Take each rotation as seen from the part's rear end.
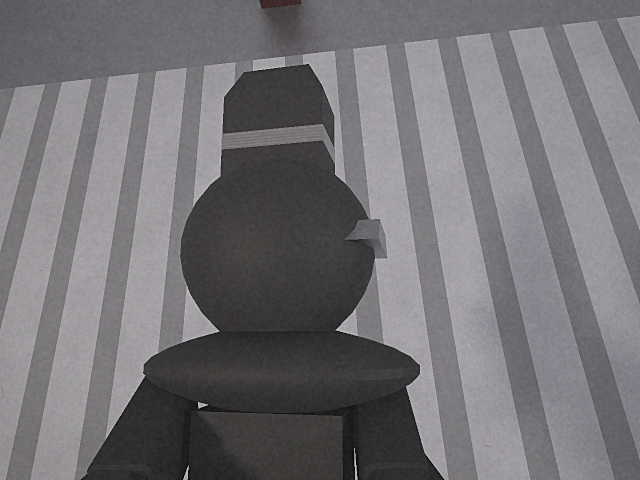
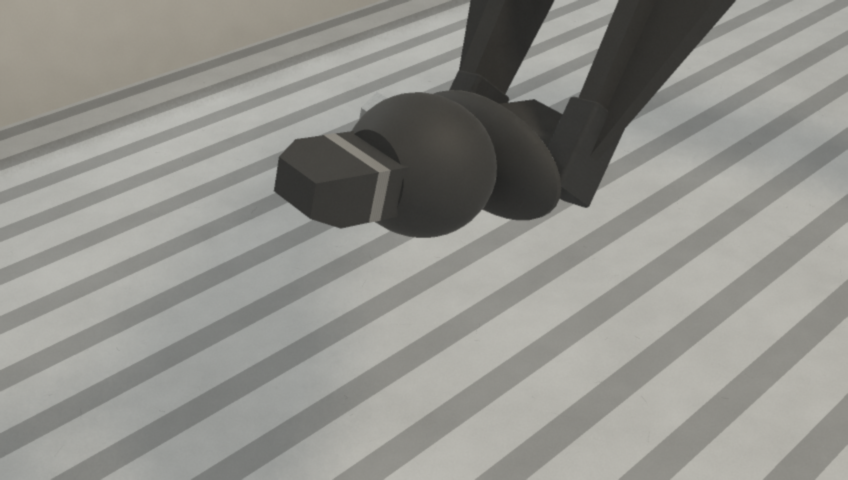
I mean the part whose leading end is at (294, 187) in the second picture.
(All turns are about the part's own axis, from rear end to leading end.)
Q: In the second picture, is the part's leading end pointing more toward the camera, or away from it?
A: toward
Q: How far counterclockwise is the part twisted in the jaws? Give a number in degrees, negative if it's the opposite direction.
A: +12
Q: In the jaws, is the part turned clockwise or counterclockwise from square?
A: counterclockwise
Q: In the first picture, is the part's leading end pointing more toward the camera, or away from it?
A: away
